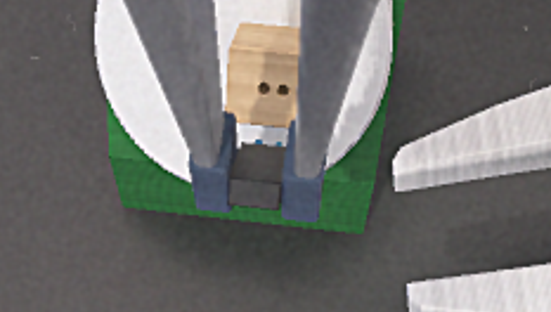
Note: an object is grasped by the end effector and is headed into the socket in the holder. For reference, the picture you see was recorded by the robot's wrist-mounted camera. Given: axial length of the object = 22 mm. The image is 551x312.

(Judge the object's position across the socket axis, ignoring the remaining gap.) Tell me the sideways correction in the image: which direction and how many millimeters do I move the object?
Left, 2 mm
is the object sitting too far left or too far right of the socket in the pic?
too far right
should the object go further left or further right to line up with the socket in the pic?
further left
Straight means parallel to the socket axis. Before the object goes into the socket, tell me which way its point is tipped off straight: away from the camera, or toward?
Away
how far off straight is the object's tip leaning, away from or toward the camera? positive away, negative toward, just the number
+3.6°
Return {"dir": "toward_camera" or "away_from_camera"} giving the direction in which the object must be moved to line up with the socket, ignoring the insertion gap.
{"dir": "toward_camera"}
